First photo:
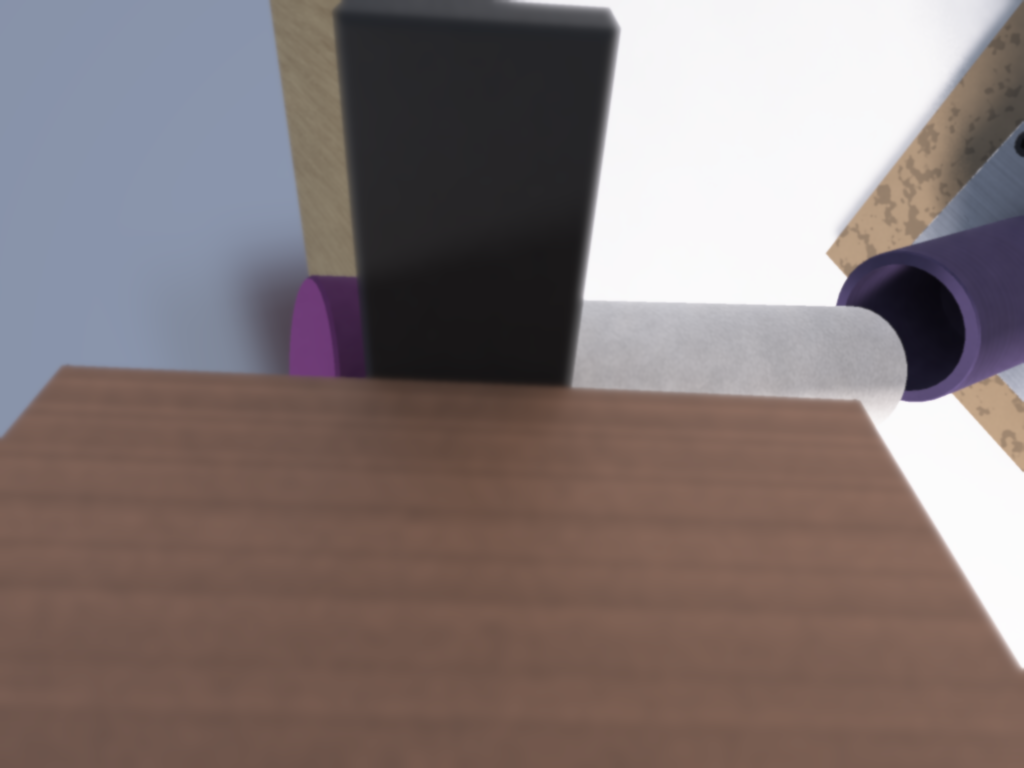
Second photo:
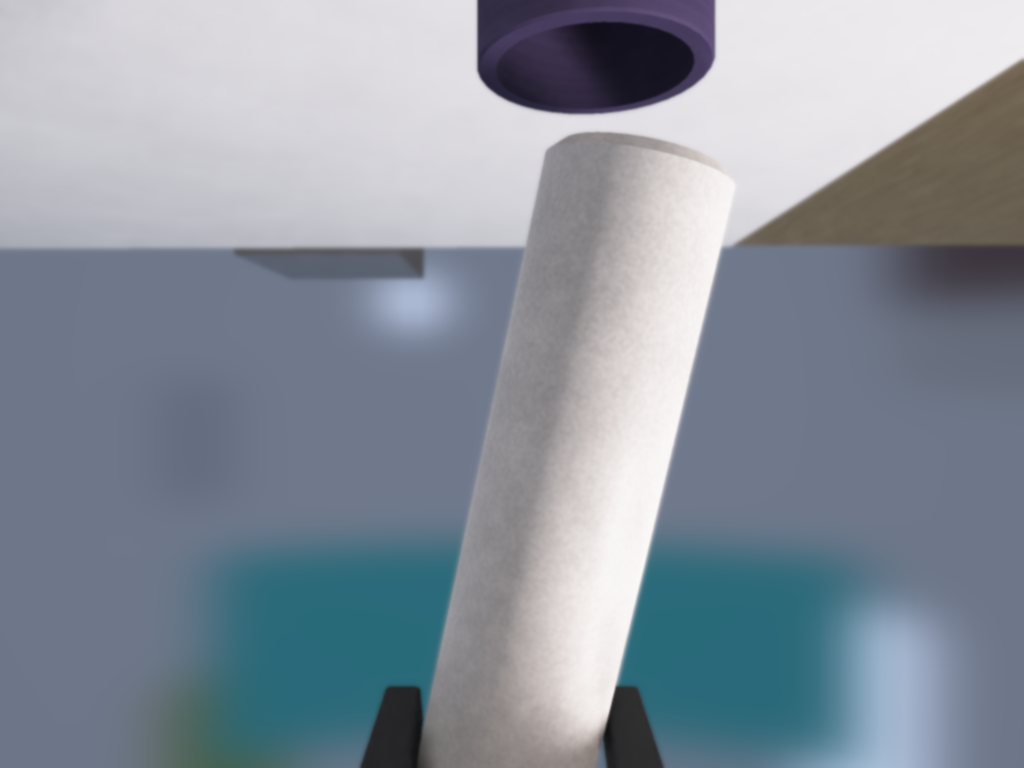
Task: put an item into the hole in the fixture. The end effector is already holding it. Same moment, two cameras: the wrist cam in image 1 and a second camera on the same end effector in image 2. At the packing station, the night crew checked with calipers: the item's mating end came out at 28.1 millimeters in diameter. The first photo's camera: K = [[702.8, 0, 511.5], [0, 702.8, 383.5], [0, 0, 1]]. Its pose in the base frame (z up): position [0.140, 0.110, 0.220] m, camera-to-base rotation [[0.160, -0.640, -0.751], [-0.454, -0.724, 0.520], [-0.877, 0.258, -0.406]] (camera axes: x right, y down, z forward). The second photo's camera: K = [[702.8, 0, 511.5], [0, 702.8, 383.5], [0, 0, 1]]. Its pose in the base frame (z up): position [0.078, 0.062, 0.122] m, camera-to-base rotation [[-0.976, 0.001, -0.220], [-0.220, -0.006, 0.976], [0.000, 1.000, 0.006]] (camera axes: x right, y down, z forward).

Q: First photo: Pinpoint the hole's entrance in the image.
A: (899, 328)

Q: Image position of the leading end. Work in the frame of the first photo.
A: (852, 370)

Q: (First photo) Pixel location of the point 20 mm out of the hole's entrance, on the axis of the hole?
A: (838, 349)

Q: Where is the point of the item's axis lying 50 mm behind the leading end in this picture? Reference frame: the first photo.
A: (677, 376)

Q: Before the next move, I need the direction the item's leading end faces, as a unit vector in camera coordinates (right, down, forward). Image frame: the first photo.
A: [0.89, -0.03, 0.46]

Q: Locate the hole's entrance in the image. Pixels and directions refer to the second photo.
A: (593, 71)

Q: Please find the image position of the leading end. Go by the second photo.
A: (641, 158)

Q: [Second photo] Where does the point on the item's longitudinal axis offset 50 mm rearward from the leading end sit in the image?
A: (567, 483)

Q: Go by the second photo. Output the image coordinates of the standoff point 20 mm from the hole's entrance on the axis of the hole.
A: (593, 205)

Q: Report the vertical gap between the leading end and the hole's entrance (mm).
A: 13 mm

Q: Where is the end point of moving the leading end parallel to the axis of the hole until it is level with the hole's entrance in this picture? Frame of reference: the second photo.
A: (641, 68)

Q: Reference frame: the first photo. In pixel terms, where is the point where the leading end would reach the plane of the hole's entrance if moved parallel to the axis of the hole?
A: (891, 355)

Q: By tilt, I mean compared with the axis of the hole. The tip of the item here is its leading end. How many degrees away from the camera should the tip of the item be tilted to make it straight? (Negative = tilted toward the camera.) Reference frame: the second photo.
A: 4°

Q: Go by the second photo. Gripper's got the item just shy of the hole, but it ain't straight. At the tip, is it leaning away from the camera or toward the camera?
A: Toward

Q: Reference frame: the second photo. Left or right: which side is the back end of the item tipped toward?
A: Left

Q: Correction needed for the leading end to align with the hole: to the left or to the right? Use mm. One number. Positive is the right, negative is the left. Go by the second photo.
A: -7
